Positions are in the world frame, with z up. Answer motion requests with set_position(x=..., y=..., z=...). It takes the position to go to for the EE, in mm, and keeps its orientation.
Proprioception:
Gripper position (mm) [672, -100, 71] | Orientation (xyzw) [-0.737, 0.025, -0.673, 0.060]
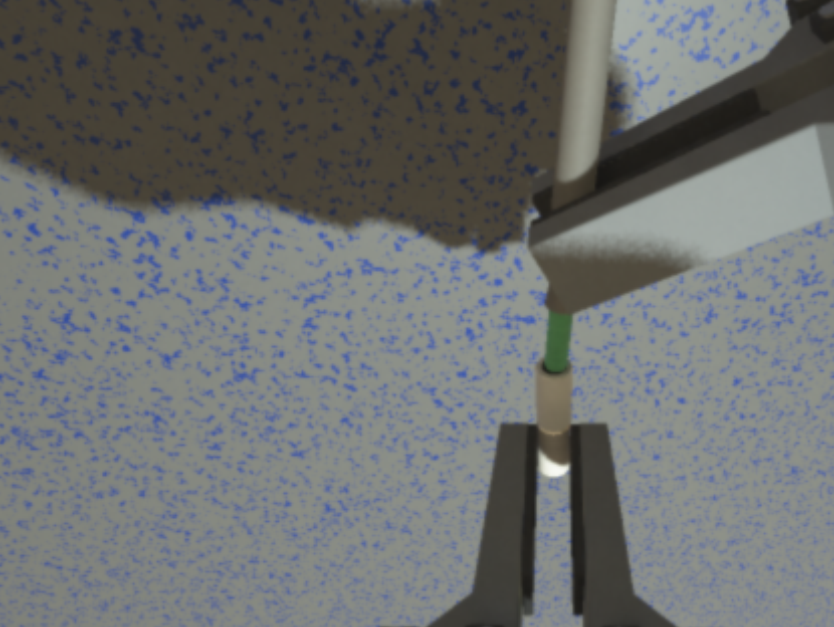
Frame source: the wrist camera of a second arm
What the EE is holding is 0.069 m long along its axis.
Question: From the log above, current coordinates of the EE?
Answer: [672, -100, 71]
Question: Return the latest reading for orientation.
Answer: [-0.737, 0.025, -0.673, 0.060]
